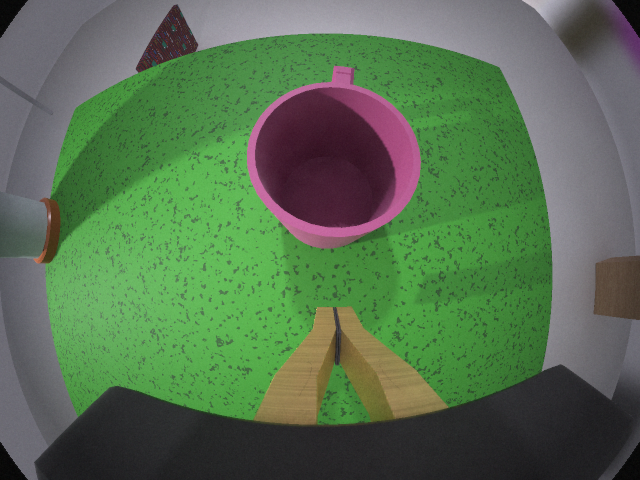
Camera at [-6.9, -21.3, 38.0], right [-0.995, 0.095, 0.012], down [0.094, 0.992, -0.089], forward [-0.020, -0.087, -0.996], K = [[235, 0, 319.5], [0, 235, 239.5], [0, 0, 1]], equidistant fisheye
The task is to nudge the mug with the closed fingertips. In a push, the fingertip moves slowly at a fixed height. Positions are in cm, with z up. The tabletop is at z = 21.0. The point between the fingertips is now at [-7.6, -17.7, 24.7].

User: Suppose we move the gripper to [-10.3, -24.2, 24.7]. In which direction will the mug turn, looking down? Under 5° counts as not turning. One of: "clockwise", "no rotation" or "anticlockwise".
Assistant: anticlockwise
